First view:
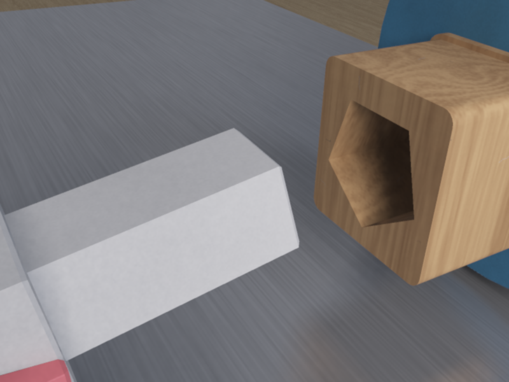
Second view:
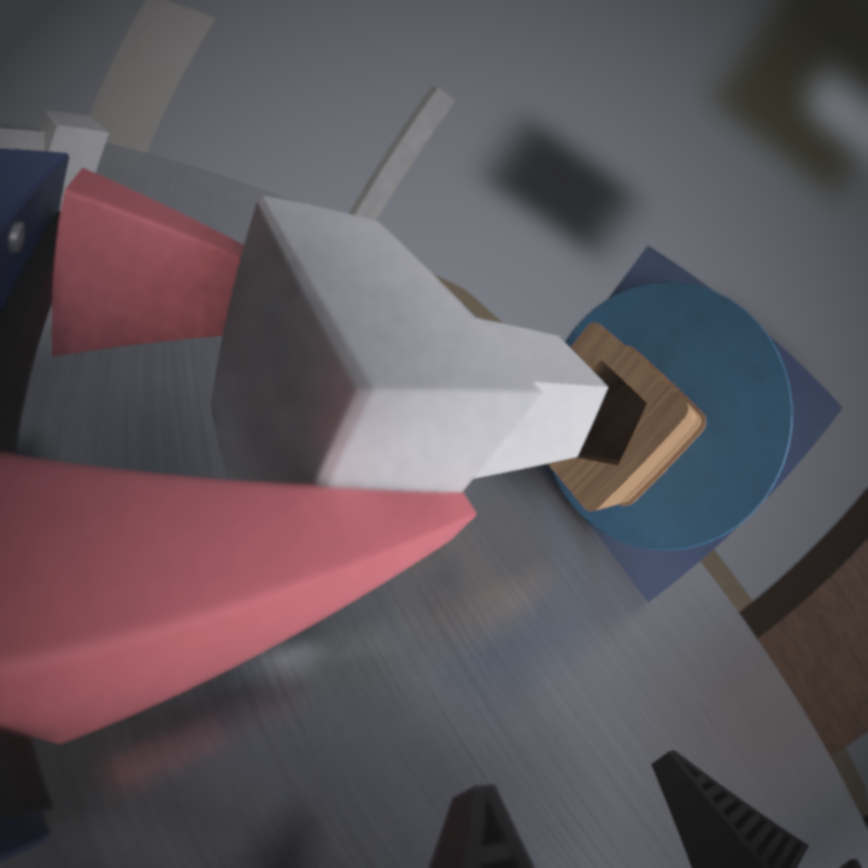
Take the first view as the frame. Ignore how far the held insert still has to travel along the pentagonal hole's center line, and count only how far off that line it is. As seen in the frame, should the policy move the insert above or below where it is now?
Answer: Below

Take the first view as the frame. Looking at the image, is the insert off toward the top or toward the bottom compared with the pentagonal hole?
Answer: It's off toward the top of the image.

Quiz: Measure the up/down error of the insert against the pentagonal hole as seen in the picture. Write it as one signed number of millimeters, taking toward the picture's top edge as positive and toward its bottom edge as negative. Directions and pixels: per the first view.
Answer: +1.2 mm

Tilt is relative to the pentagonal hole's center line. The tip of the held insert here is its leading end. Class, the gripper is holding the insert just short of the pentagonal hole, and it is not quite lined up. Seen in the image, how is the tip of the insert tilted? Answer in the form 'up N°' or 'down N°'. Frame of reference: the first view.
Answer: up 8°

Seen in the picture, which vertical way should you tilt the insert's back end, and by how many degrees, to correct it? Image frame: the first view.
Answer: Up, 8°

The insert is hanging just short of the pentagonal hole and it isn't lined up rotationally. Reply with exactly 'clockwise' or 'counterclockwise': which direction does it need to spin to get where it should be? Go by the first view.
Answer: counterclockwise

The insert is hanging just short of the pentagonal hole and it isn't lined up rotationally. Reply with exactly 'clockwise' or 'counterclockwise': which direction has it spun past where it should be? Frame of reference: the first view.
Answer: clockwise

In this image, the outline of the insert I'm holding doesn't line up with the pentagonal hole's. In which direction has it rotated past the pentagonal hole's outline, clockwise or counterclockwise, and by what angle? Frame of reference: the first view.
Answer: Clockwise, 3°.

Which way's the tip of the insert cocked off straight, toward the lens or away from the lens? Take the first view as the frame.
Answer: Toward

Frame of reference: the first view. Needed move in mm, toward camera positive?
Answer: -0.8 mm

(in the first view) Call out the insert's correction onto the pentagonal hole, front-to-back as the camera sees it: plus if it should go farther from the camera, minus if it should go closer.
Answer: +0.8 mm
